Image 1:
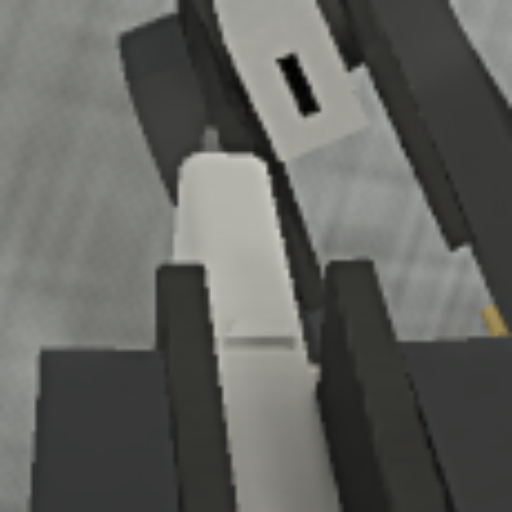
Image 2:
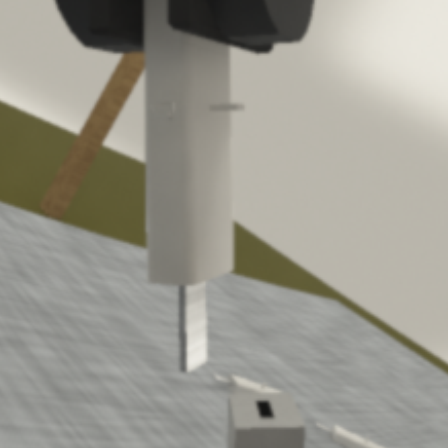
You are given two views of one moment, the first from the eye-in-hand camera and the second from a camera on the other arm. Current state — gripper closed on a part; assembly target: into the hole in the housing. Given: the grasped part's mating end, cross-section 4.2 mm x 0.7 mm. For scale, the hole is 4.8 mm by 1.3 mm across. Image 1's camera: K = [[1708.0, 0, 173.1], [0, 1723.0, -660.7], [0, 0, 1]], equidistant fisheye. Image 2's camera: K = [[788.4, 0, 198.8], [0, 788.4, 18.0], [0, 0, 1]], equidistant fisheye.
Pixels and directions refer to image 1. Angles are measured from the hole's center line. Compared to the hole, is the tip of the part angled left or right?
Right.

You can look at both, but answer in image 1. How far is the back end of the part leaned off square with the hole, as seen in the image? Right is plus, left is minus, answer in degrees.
-2°

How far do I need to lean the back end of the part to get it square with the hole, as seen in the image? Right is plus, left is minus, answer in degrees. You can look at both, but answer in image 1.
2°

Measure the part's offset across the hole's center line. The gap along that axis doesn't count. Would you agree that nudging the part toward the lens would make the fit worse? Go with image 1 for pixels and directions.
No

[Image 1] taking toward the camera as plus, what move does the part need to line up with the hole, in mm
+0.8 mm

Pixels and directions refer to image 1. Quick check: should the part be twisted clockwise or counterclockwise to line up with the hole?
counterclockwise

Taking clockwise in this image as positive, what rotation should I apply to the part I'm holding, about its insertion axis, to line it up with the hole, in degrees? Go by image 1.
-27°

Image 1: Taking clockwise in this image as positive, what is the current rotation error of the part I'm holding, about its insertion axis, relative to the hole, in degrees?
+27°

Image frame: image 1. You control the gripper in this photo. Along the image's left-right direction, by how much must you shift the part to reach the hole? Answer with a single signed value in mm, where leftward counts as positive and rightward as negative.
-6.8 mm
